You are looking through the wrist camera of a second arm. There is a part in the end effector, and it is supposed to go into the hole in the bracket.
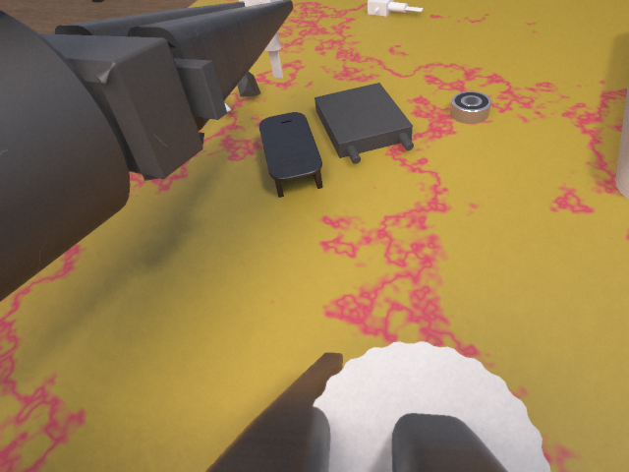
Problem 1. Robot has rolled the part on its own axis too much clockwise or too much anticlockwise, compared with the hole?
clockwise
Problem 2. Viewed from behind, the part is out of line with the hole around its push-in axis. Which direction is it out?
Clockwise
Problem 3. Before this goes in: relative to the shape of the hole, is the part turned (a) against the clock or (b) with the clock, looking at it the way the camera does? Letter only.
b
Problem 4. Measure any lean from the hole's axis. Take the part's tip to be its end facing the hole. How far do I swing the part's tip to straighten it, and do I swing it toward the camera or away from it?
7°, away from the camera
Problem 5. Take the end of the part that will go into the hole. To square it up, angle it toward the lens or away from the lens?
Away from the lens
